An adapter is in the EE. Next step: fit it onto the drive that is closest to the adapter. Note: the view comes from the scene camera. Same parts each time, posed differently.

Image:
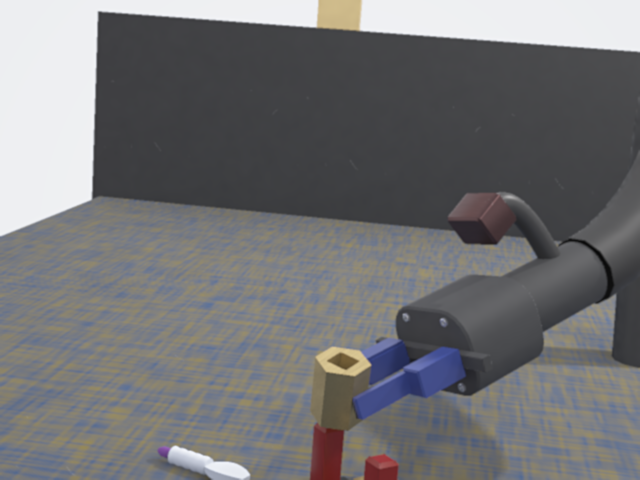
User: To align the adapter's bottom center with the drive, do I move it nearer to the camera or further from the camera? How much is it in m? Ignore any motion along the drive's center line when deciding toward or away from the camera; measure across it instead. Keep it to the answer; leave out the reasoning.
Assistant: 0.001 m further

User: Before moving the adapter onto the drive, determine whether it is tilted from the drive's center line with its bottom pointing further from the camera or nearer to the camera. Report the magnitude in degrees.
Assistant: 14 deg further

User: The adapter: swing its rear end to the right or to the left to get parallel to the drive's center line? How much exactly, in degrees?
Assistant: 1 deg left
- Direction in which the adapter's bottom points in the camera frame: [-0.09, 0.90, 0.42]

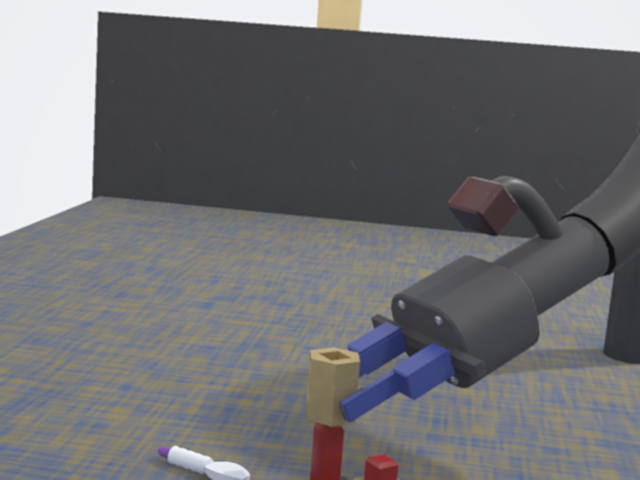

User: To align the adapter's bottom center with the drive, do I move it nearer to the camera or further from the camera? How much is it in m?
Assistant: 0.000 m

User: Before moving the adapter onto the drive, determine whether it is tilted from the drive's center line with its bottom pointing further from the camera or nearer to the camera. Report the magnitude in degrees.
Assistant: 0 deg

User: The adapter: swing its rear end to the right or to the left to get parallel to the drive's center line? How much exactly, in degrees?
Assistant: 0 deg
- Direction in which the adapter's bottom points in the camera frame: [-0.07, 0.98, 0.19]

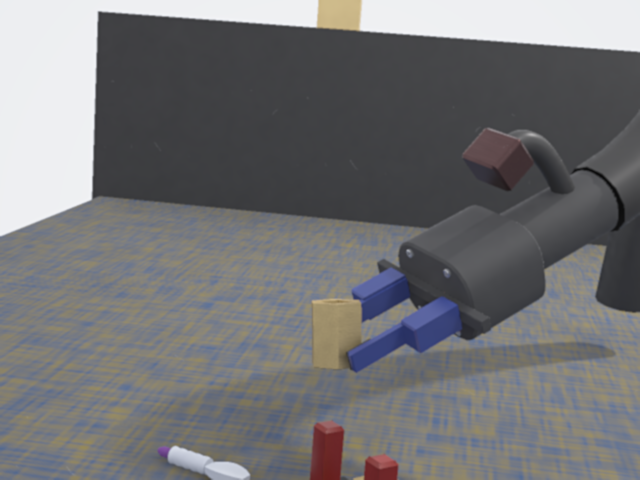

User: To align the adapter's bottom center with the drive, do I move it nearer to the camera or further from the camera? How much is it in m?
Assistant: 0.007 m nearer

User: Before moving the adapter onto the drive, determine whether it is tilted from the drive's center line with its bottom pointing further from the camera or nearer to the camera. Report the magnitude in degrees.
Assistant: 8 deg nearer

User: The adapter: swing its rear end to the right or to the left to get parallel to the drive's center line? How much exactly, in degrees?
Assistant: 5 deg right
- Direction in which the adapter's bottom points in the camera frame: [0.01, 1.00, 0.05]

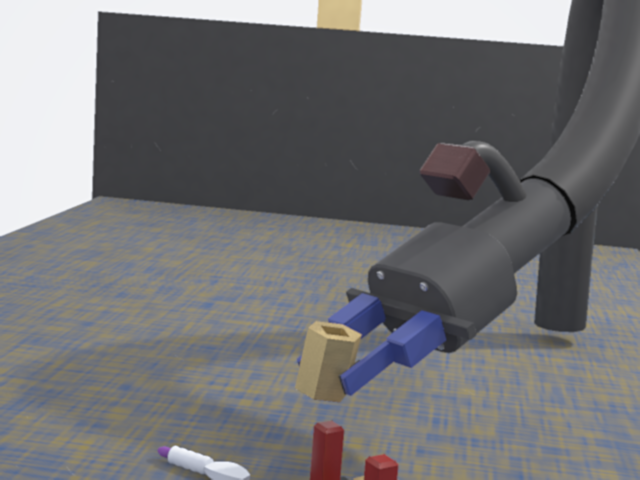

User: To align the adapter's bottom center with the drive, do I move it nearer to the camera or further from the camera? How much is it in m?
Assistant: 0.004 m further

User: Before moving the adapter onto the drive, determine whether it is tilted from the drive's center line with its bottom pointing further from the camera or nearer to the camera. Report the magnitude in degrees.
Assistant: 2 deg further

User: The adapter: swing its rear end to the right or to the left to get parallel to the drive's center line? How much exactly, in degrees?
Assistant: 8 deg left
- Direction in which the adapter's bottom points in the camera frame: [-0.21, 0.95, 0.22]
